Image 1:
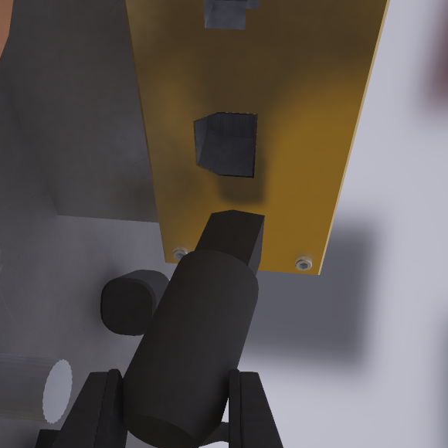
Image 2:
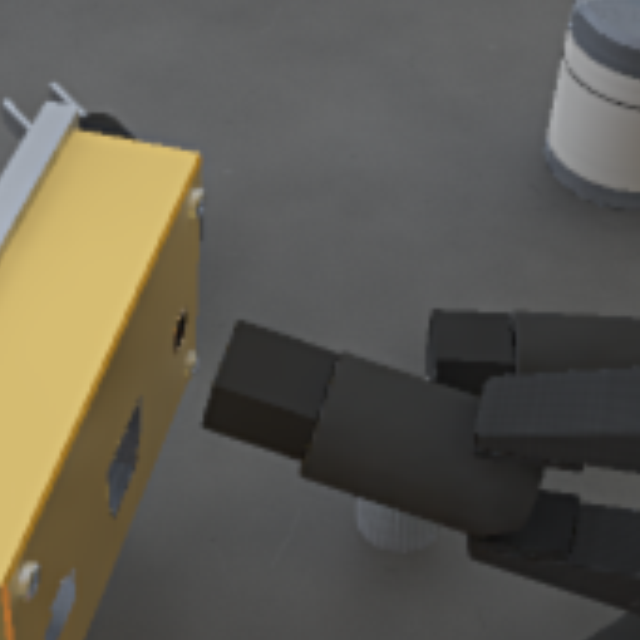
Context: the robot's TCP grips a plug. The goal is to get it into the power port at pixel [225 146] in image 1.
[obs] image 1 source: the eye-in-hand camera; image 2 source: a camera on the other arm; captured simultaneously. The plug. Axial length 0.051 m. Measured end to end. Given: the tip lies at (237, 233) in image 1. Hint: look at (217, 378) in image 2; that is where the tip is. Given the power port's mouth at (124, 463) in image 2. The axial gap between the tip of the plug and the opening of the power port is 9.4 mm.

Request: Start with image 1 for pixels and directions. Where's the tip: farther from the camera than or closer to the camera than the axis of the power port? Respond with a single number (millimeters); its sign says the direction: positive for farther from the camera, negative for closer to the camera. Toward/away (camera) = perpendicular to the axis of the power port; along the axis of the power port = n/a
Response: 17
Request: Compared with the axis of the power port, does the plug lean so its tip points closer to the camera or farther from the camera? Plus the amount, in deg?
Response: closer, 1 deg
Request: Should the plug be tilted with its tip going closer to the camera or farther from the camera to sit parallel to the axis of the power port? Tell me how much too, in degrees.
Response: farther, 1 deg
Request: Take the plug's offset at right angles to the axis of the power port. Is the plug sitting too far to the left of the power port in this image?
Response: No
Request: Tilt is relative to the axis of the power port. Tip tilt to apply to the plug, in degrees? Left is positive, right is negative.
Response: +9°
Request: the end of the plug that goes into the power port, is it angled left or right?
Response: right
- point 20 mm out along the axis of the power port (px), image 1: (213, 202)
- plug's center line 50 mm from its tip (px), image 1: (162, 427)
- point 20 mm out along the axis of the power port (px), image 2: (254, 493)
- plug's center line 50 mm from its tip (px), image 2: (524, 482)
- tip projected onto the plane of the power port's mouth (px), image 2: (158, 365)
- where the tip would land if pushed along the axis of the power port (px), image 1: (240, 208)
